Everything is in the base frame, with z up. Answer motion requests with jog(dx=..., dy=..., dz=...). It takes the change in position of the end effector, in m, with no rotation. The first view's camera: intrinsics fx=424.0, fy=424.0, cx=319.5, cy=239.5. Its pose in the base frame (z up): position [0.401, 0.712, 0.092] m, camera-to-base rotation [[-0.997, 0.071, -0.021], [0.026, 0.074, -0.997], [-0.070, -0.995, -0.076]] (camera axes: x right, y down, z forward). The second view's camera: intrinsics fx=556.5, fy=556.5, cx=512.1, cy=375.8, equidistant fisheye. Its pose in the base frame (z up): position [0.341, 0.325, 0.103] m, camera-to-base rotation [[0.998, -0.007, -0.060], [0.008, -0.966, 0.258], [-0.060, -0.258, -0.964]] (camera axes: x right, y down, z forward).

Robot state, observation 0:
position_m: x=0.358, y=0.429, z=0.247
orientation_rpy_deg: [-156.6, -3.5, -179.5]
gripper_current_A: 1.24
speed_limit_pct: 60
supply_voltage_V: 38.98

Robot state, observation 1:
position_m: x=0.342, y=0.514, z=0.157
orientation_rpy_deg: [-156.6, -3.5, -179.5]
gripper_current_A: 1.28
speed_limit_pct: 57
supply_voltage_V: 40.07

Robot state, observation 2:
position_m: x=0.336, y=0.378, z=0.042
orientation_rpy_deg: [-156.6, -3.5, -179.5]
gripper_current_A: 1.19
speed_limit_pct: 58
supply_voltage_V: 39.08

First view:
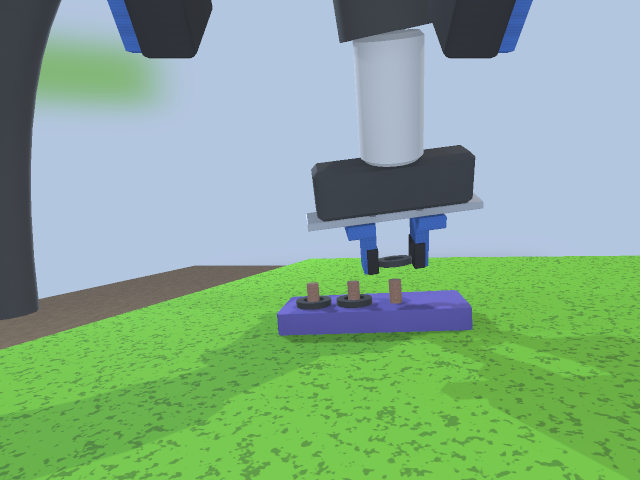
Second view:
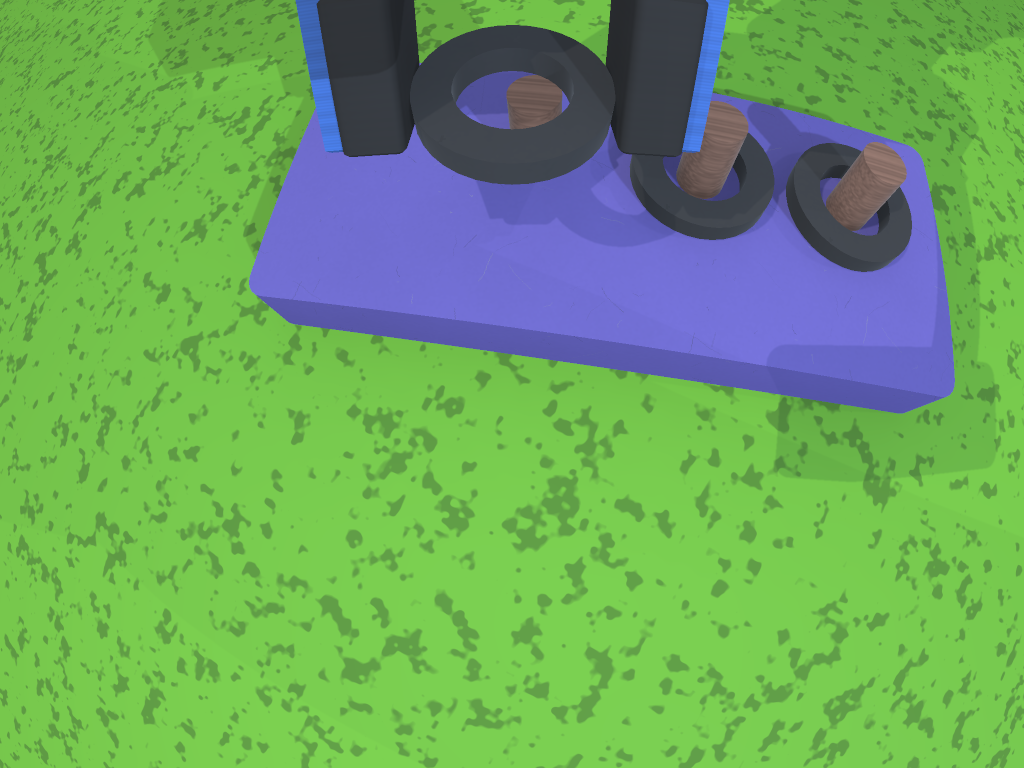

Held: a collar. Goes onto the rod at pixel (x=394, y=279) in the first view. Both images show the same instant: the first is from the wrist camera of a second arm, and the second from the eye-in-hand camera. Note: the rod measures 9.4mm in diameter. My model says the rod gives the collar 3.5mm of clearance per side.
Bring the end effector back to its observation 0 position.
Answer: jog(dx=0.022, dy=0.051, dz=0.205)

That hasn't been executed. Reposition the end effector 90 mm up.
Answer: jog(dx=0.000, dy=0.000, dz=0.090)
